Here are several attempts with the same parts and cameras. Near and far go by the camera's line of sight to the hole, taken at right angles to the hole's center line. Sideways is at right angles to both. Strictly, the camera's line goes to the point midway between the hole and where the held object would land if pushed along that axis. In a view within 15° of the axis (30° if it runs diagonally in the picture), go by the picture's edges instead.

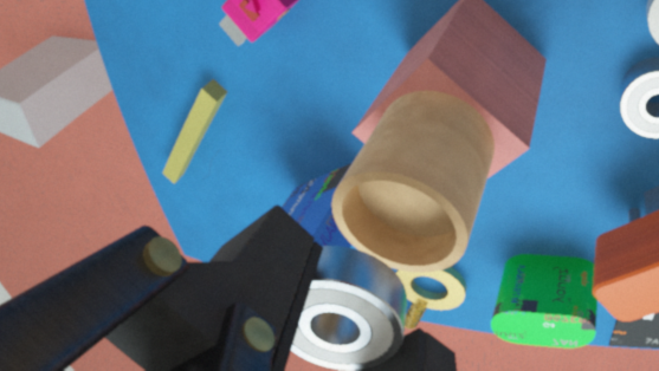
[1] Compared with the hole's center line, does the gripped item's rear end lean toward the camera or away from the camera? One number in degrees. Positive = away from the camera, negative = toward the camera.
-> -15
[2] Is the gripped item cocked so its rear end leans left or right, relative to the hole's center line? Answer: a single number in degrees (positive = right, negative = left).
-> 9
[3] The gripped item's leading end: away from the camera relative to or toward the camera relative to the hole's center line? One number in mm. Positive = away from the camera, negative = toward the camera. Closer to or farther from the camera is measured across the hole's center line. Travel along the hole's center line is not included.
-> 4.5
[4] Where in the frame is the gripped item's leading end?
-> (343, 294)

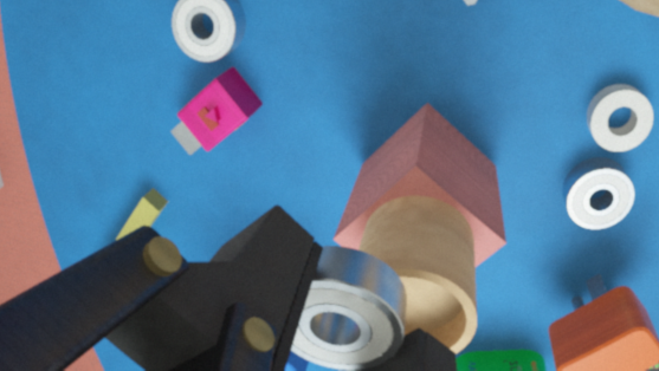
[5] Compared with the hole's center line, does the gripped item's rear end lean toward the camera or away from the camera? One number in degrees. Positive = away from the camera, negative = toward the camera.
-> 3
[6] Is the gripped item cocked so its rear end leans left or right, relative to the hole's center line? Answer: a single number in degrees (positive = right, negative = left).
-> 2
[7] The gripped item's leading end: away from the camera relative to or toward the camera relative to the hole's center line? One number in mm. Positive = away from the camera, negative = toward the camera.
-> -12.3
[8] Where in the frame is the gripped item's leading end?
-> (343, 294)

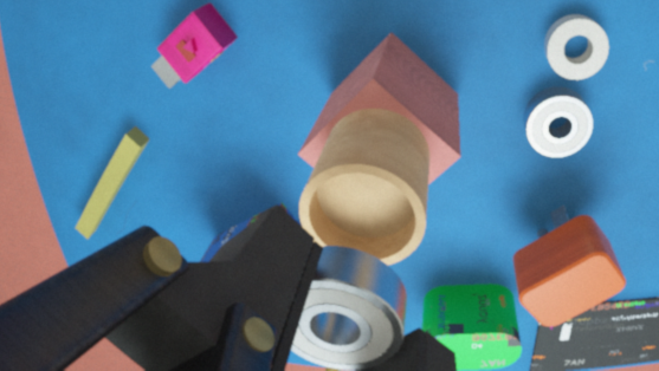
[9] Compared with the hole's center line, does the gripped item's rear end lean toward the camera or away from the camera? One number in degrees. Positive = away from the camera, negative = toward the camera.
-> 0
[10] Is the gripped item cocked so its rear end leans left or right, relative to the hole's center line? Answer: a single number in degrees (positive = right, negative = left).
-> 0
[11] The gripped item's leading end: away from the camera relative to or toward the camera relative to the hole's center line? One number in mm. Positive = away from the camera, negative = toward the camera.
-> 0.0
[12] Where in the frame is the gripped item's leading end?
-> (343, 294)

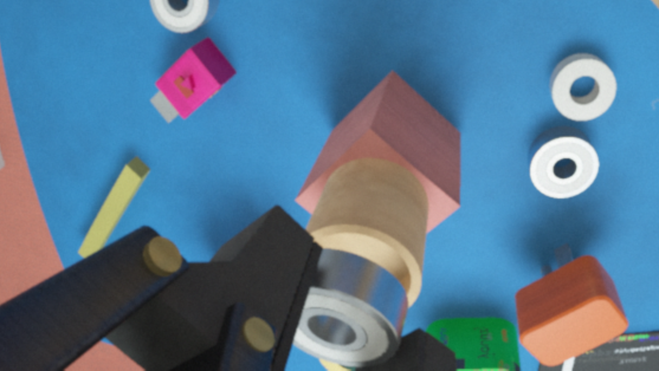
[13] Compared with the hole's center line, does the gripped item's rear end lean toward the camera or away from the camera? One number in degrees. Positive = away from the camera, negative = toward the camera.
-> 9
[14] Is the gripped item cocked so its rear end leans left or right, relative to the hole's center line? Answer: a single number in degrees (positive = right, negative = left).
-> -4
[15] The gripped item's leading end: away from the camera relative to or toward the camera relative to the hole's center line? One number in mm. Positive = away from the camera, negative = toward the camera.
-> -10.8
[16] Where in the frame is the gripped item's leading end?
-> (345, 293)

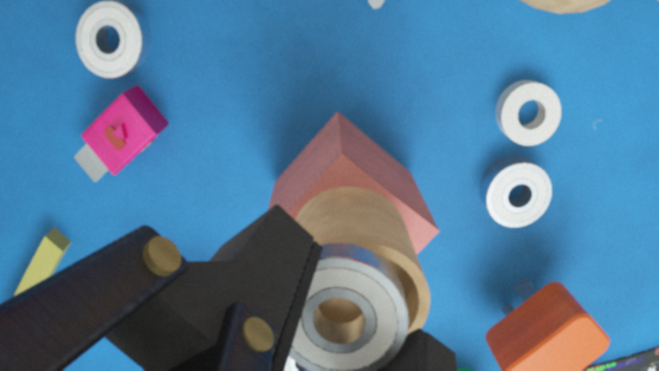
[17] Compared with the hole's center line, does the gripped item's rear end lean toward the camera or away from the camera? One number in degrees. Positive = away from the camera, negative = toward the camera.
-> -12
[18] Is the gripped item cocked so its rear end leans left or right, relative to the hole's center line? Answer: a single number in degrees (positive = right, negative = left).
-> -4
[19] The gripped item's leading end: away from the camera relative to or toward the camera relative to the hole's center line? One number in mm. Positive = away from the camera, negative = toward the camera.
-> -3.9
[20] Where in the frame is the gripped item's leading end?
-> (341, 302)

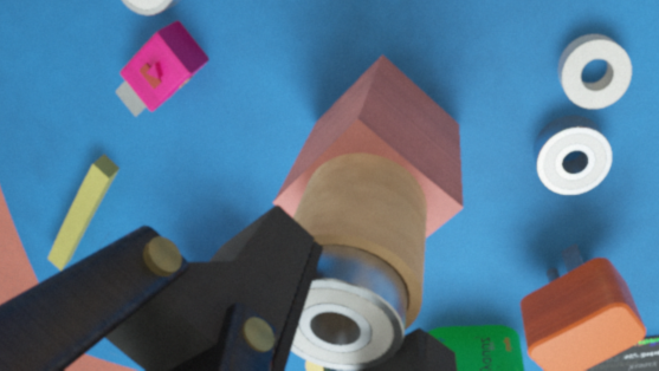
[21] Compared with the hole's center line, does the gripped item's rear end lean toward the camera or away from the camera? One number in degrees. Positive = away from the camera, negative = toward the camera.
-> 0
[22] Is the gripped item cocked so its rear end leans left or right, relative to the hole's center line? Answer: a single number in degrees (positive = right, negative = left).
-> 0
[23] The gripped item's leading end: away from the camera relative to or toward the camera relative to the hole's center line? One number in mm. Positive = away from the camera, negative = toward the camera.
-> 0.0
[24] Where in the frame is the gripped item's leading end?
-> (342, 294)

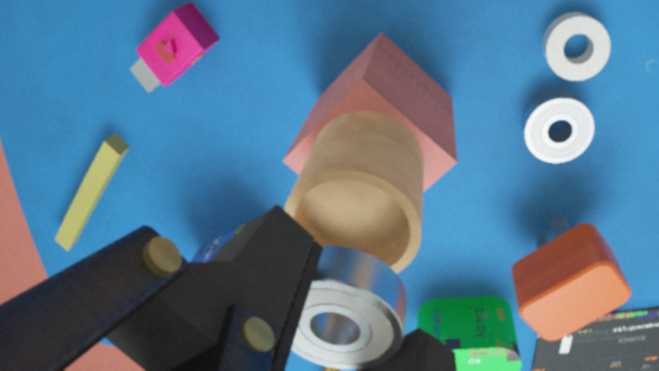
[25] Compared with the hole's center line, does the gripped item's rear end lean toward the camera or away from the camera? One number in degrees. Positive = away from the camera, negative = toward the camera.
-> 2
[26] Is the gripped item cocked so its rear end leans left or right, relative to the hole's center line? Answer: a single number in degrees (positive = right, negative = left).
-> -1
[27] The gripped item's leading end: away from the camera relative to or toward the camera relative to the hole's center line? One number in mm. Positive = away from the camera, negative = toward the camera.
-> 4.2
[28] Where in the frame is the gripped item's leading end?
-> (343, 294)

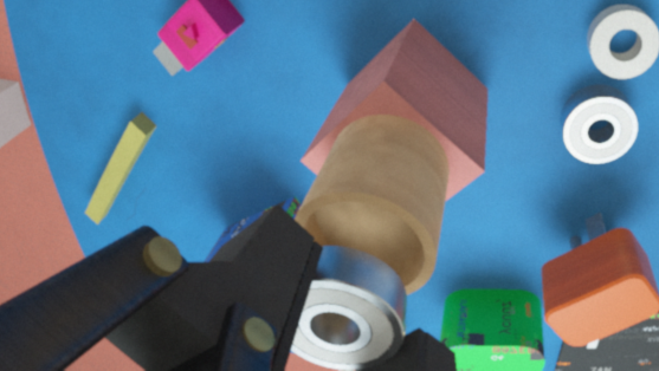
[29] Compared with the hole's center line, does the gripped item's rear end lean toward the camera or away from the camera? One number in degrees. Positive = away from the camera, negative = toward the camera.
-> -5
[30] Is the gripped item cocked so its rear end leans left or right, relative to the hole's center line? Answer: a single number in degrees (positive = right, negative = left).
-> 3
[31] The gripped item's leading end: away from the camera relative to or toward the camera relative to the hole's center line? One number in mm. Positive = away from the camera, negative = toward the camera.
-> 4.1
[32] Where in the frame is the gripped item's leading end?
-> (343, 294)
